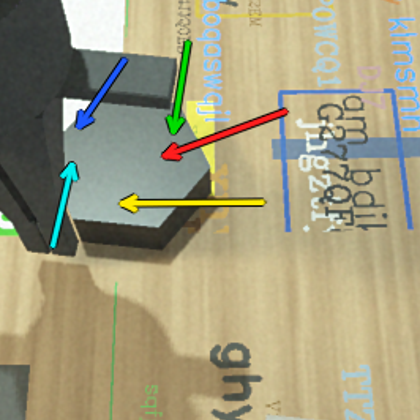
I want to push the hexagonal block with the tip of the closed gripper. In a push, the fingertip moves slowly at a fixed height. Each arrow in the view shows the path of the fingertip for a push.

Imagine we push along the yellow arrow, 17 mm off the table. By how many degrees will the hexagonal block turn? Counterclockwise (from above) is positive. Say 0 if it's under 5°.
-34
